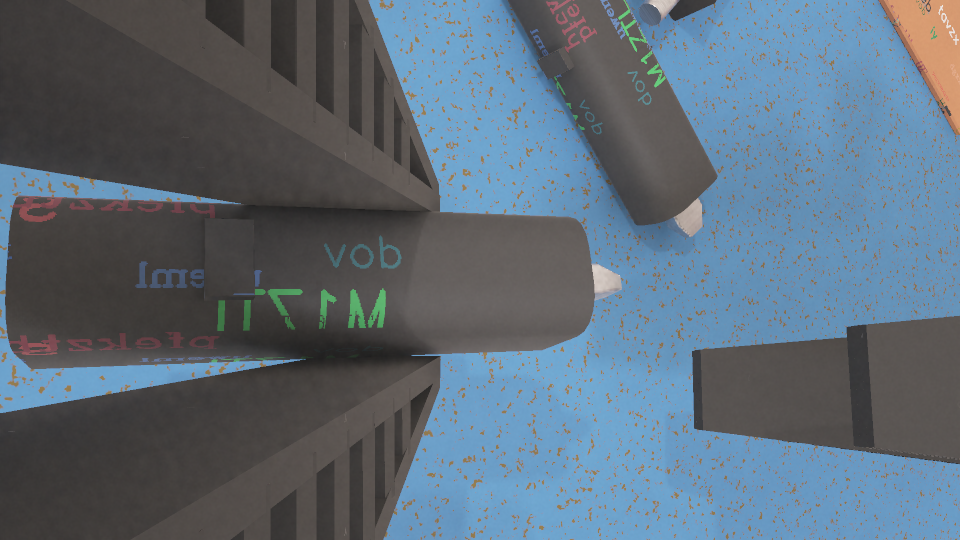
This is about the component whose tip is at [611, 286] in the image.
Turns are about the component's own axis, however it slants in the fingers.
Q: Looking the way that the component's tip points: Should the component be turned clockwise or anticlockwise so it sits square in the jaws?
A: Clockwise
